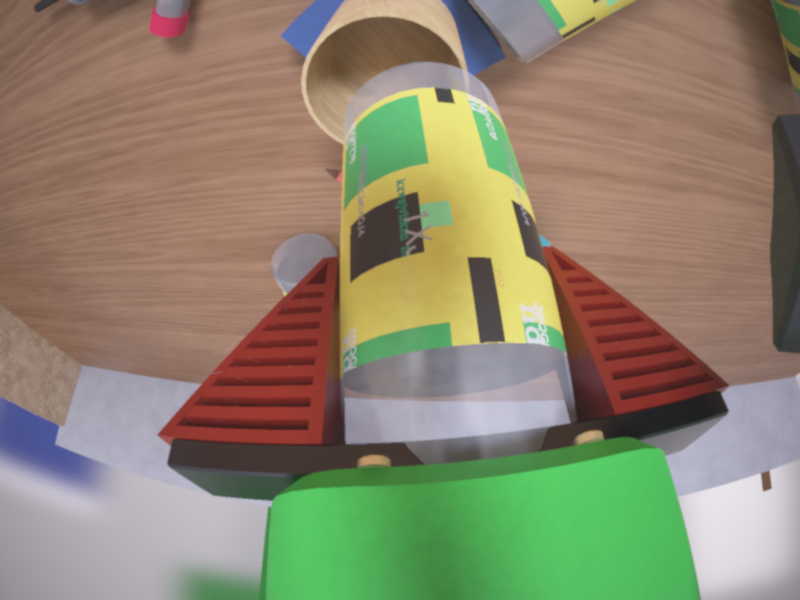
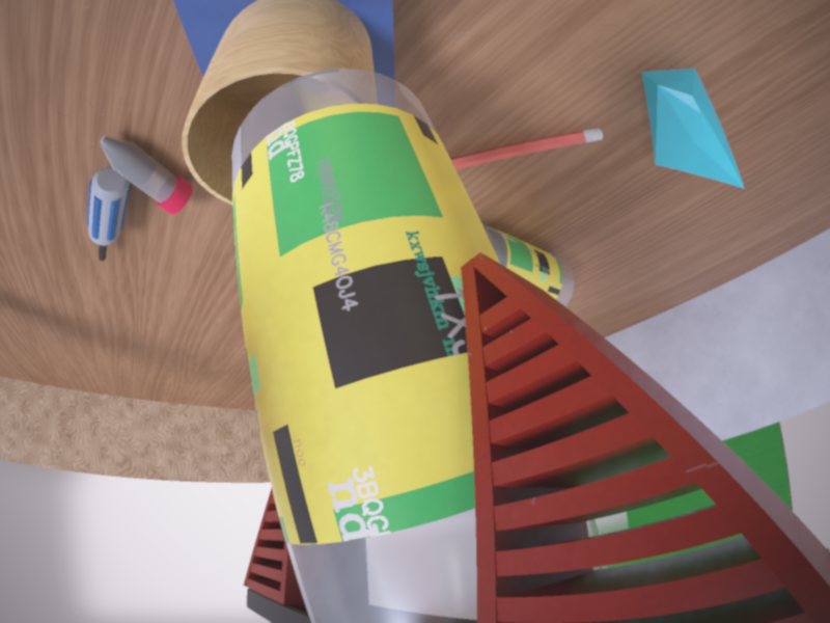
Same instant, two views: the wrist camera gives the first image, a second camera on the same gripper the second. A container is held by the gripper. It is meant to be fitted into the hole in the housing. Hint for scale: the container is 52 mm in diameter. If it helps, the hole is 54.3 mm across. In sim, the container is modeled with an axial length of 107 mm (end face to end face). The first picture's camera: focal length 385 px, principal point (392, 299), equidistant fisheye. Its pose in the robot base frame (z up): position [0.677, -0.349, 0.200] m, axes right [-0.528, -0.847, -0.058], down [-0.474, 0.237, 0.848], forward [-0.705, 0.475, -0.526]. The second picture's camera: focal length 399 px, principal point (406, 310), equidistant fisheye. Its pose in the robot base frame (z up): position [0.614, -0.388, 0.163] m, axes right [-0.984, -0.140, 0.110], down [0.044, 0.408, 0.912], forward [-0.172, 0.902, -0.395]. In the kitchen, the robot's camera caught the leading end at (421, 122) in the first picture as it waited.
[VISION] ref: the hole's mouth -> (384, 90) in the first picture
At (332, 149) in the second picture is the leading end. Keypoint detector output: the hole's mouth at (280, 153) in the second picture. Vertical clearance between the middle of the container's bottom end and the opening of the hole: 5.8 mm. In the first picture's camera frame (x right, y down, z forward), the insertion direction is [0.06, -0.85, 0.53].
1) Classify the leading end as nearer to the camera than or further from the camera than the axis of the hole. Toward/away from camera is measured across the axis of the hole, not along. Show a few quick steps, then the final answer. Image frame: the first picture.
The first picture: leading end at (421, 122), hole at (384, 90)
The second picture: leading end at (332, 149), hole at (280, 153)
Let g be the gap along the axis, d the offset away from the first picture's camera, and s the offset to the right in the first picture
s ≈ 13.4 mm
In the first picture it looks 9.1 mm out along the axis: 0.46 g + 0.88 d - 0.09 s = 9.1
In the second picture it looks -2.3 mm out along the axis: 0.69 g + 0.29 d - 0.66 s = -2.3
Solving: g = 5.8 mm, d = 8.7 mm
Answer: Further
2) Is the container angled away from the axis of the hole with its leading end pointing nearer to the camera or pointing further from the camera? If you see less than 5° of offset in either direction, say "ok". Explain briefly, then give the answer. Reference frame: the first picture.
If it were straight, the container would be seen about 32° from end-on
It's seen about 40° from end-on
Its rear end leans 40 - 32 = 8° further from the camera, so its leading end points nearer to the camera
Answer: Nearer
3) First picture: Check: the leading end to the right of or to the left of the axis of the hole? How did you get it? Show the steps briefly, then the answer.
Leading end at (421, 122), hole at (384, 90)
Gap along the axis ≈ 5.8 mm
Pushed straight in, it lands at (421, 114)
Its miss has a component of 38.9 px to the right
Scale that way ≈ 2.91 px/mm
Offset = 38.9 / 2.91 = 13.4 mm
Answer: Right
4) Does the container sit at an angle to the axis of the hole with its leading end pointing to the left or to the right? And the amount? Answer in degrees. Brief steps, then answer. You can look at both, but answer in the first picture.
Leading end at (421, 122)
50 mm back along its center line: (439, 244)
If it were straight, that would be at (420, 228)
The difference has a component of 21.9 px to the right
At about 3.85 px/mm, that's 21.9 / 3.85 = 5.7 mm
Its rear end leans asin(5.7 / 50) = 7° that way, so its leading end points to the left
Answer: Left, 7°
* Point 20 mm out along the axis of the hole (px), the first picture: (379, 119)
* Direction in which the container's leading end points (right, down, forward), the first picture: [-0.05, -0.91, 0.41]
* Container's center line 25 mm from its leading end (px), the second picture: (351, 222)
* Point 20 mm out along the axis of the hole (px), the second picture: (274, 207)
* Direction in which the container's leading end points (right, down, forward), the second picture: [-0.28, -0.88, 0.38]
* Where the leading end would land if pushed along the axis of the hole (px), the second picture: (332, 135)
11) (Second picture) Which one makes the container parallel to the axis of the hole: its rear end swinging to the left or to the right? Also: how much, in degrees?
Left, 10°
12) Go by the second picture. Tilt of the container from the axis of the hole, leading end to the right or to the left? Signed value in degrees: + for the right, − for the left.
-10
